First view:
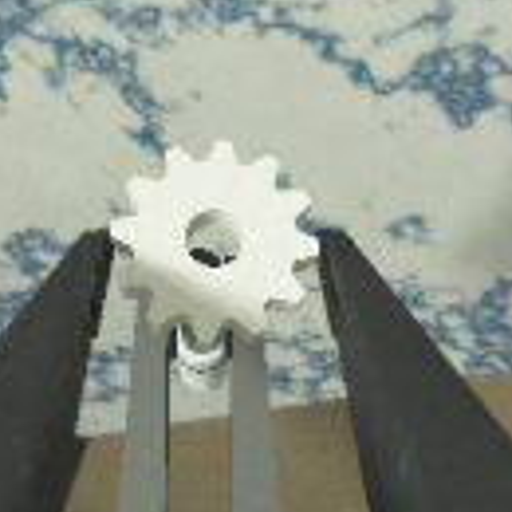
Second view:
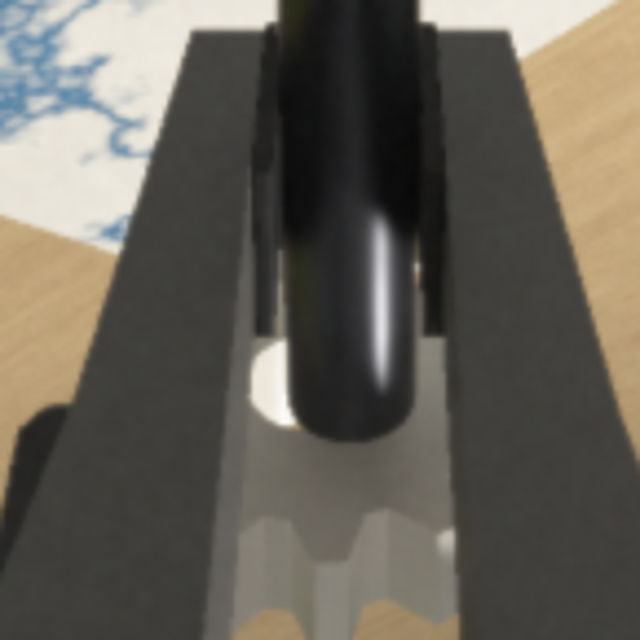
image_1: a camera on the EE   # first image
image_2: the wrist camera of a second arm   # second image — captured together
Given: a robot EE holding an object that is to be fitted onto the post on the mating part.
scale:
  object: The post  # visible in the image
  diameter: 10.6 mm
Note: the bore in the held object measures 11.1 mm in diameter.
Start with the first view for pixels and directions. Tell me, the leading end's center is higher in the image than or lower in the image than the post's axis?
Higher
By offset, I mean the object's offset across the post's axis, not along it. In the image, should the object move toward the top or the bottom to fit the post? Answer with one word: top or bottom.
bottom
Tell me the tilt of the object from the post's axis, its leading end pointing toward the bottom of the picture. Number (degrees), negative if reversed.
0
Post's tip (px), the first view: (198, 274)
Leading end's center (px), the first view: (214, 252)
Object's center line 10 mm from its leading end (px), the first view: (214, 238)
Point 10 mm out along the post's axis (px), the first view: (197, 261)
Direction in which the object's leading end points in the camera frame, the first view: [0.00, 0.33, 0.95]
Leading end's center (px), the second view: (313, 380)
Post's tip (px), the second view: (350, 394)
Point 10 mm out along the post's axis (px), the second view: (351, 483)
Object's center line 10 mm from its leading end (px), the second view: (314, 467)
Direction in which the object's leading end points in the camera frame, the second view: [0.00, -0.89, -0.47]
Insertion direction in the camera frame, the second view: [0.00, -0.89, -0.47]
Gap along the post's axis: 2.2 mm
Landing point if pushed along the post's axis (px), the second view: (313, 360)
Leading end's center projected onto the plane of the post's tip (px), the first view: (214, 255)
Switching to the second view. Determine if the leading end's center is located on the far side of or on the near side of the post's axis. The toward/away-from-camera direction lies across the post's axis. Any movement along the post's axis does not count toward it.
Far side
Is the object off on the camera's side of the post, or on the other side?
the other side
